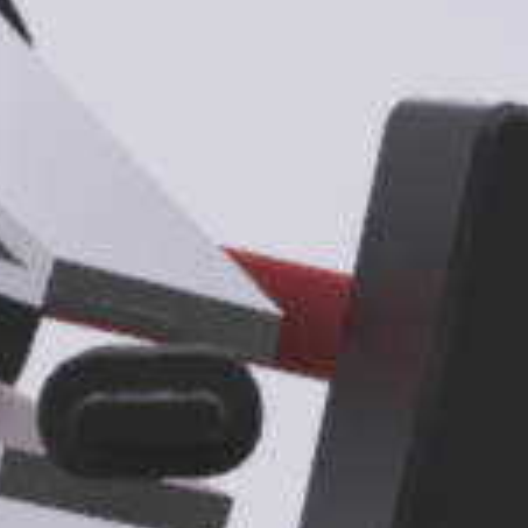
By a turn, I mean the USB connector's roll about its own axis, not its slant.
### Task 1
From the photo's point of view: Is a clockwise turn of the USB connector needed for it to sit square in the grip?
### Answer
yes
